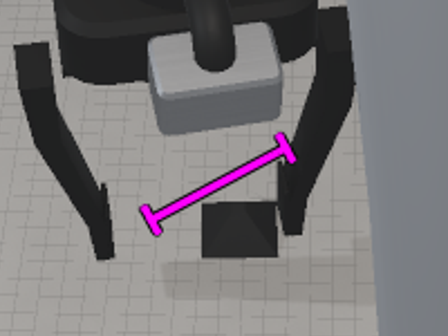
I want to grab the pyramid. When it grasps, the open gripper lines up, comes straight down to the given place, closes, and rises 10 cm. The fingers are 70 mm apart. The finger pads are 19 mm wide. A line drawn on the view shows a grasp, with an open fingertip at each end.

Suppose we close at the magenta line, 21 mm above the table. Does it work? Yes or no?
No
